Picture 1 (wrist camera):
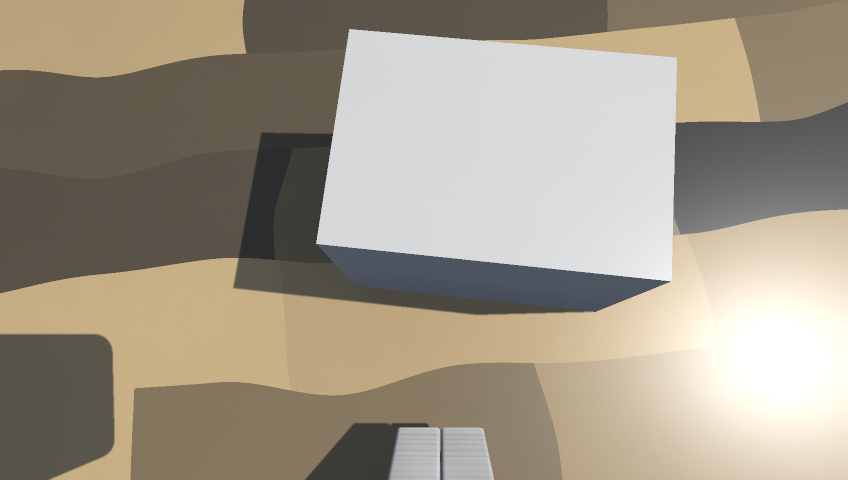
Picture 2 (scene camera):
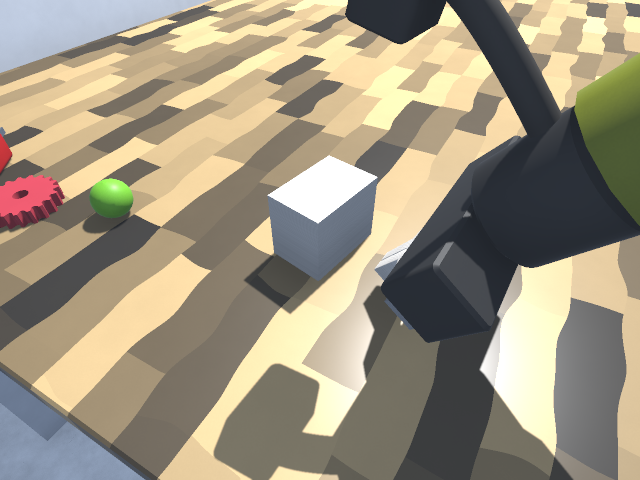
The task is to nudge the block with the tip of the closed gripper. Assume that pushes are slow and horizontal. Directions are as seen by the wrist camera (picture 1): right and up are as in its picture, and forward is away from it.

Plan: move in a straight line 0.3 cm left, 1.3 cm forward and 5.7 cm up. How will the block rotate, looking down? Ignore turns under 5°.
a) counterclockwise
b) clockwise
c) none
b

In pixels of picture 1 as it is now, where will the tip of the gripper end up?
(429, 207)

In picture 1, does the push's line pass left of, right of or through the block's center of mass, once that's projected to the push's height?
Left of it

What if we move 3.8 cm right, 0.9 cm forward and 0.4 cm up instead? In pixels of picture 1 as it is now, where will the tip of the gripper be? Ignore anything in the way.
(594, 423)
